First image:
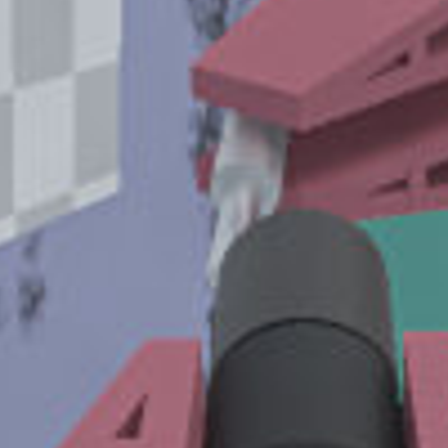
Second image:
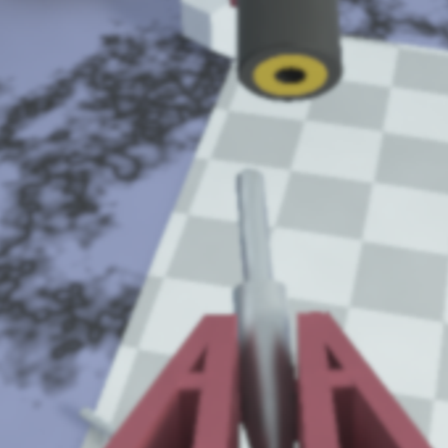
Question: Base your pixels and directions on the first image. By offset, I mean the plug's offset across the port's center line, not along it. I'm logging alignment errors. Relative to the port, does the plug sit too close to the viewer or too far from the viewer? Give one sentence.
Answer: It sits too far from the viewer.

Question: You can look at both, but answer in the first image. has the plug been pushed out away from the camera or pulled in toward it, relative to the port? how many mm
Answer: pushed out away from the camera, 6 mm

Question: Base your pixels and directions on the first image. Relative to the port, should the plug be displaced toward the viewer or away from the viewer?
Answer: Toward the viewer

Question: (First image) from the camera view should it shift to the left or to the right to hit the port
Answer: to the right

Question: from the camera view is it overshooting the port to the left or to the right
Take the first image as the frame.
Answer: to the left

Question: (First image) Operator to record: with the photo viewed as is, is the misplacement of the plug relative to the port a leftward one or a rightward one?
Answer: Leftward

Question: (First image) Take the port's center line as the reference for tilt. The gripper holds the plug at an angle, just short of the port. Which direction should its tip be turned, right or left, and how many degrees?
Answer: Right, 4 degrees

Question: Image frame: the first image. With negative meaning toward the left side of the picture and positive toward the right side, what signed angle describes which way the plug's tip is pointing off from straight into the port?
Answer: -4°

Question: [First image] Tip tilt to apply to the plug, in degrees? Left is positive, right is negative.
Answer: -4°

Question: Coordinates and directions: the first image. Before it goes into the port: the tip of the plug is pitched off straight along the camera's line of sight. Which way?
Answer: Away from the lens

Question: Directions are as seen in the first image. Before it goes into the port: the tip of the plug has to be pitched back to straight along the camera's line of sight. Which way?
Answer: Toward the lens
